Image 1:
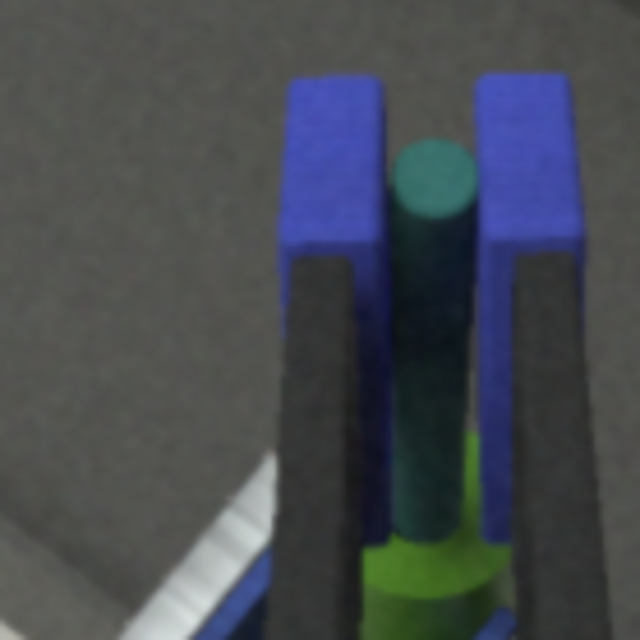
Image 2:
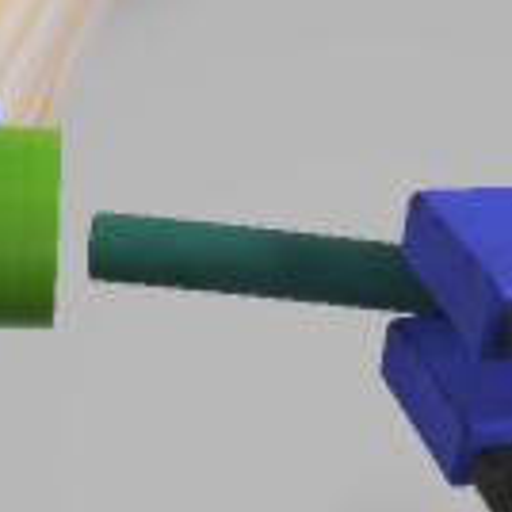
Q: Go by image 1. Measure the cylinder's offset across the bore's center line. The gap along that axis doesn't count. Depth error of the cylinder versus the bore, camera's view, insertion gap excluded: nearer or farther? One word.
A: nearer
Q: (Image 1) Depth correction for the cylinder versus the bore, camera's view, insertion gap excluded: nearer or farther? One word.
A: farther
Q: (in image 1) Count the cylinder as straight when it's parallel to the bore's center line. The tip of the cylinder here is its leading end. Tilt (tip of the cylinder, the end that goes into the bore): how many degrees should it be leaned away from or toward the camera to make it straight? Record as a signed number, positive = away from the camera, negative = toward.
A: -11°
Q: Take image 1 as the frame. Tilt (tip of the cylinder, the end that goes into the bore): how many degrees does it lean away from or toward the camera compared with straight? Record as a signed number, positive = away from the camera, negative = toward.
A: 11°
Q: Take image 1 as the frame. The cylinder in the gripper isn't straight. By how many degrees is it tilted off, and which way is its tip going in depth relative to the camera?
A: 11°, tip away from the camera
